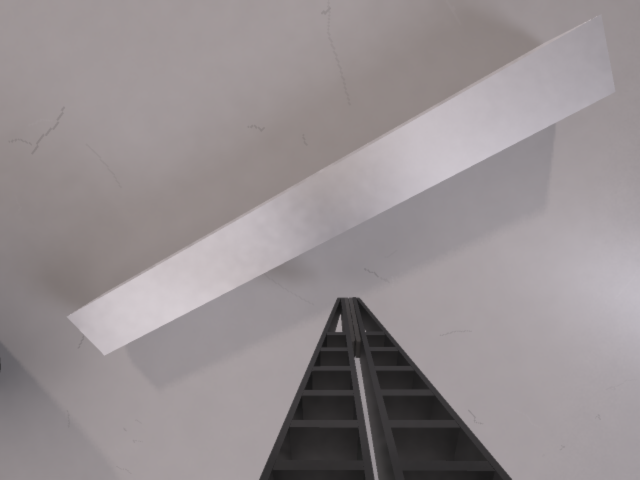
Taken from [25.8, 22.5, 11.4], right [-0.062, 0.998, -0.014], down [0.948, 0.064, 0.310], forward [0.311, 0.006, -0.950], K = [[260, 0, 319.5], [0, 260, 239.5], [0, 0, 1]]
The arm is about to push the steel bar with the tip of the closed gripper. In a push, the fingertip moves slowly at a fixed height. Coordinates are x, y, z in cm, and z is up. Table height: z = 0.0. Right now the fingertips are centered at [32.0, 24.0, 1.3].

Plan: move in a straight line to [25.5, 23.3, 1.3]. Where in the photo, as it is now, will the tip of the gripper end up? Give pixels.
[345, 147]

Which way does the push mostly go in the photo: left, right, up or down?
up

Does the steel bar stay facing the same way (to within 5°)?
No.

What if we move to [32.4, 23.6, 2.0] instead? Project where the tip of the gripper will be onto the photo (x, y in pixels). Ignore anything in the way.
[338, 320]

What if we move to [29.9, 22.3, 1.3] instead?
[311, 258]

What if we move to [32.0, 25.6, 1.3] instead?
[382, 307]
